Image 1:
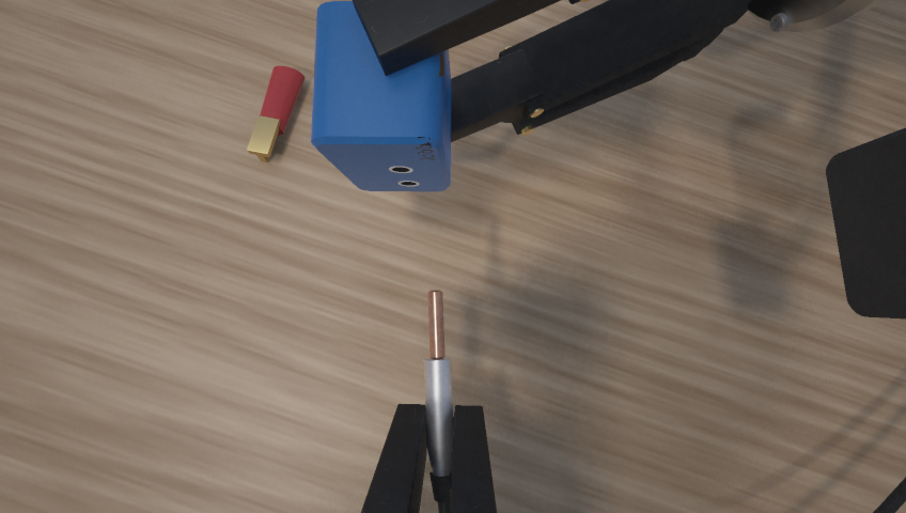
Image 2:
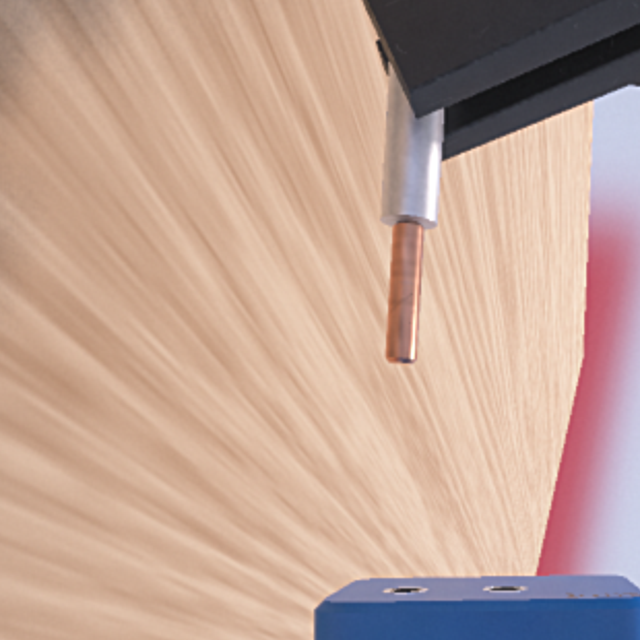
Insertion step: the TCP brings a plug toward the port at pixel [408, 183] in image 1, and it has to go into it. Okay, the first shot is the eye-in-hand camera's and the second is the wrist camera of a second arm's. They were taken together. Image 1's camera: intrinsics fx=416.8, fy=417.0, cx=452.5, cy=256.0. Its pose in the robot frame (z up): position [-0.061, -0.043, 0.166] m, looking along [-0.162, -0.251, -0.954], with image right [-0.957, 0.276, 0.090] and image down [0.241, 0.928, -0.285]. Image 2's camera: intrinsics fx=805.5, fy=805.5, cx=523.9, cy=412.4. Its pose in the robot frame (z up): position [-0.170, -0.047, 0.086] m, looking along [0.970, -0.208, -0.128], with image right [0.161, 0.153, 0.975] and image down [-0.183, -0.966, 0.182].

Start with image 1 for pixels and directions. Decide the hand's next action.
Tilt the plug's rear end 3.0° left and 4.2° to the far side, pivoting on its leading end. Shift the plug 7.8 mm left and 1.3 mm to the far side. Then slide it straight in.
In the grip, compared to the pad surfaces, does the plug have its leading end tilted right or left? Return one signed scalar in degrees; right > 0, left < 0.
-3.5
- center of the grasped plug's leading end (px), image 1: (435, 290)
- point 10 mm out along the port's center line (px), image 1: (407, 219)
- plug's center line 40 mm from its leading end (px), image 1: (440, 447)
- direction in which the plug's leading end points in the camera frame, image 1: [-0.04, -0.99, 0.15]
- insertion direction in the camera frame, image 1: [0.02, -1.00, 0.08]
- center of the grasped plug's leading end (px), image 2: (400, 363)
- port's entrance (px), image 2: (405, 590)
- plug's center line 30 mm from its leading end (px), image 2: (414, 129)
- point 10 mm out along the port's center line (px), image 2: (405, 514)
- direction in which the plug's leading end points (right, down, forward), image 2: [-0.05, 1.00, -0.03]
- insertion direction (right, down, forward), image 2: [0.01, 1.00, -0.09]
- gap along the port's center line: 29.2 mm
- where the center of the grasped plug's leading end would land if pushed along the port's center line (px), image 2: (400, 598)
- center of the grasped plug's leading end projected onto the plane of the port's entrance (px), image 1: (437, 183)
